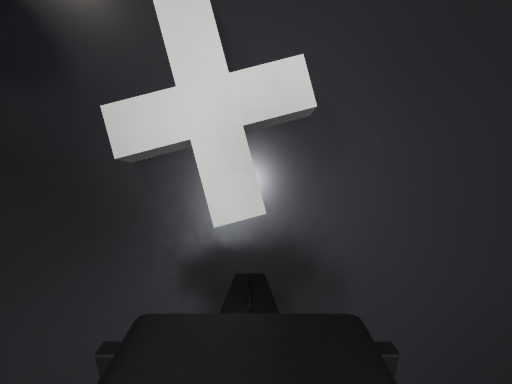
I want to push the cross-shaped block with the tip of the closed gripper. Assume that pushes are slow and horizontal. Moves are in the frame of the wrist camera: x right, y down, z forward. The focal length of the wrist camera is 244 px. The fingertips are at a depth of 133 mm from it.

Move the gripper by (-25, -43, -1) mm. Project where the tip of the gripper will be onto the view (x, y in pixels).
(204, 203)

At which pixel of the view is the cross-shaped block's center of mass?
(212, 111)

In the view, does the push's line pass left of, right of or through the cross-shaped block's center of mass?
Left of it

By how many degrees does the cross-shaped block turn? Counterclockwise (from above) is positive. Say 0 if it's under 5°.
-8

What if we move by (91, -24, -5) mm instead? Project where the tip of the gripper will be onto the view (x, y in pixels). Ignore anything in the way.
(423, 239)

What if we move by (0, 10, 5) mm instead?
(250, 295)
